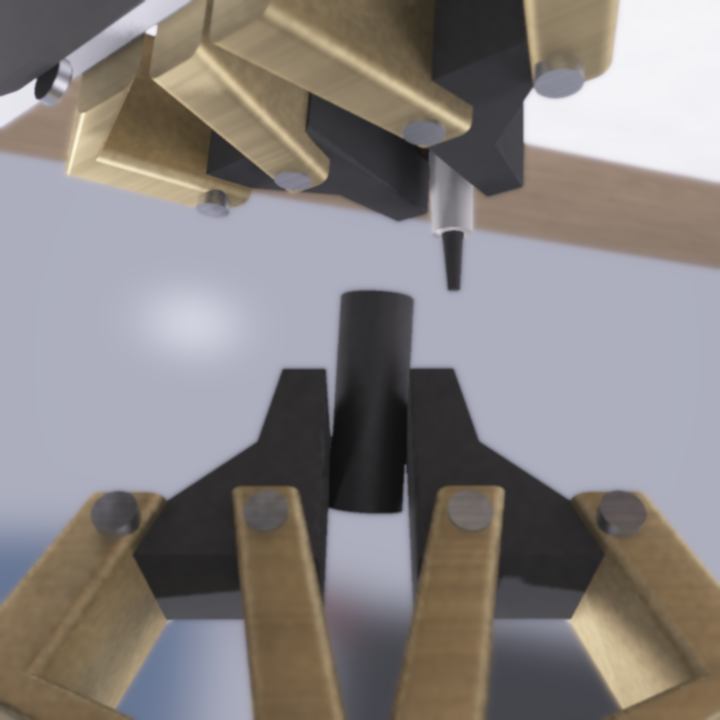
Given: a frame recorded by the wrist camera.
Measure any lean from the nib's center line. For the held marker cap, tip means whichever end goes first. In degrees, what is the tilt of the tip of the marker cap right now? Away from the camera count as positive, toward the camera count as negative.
-5°

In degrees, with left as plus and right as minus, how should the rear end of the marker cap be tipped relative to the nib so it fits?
-4°

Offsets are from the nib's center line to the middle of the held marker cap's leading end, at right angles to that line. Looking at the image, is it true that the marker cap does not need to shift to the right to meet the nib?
No
